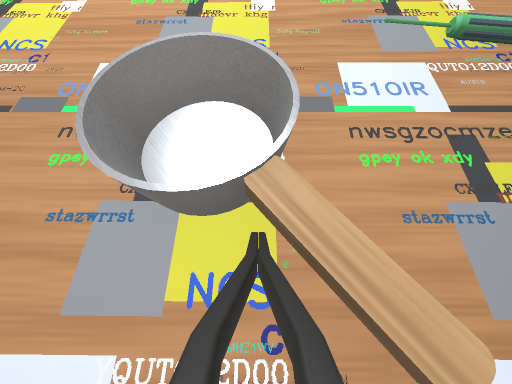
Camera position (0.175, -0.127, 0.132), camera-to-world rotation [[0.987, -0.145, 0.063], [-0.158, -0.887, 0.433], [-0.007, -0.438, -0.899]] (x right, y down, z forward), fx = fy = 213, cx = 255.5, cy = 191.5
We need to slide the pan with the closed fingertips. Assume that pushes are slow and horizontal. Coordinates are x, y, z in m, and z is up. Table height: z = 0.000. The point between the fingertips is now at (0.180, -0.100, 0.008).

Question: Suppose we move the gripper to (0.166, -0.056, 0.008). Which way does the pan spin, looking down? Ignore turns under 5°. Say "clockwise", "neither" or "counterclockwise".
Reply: neither

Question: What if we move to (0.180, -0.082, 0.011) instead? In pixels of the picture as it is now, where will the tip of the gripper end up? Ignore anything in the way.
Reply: (253, 211)

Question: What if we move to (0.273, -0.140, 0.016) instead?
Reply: (457, 287)

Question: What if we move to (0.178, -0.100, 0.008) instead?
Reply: (255, 242)
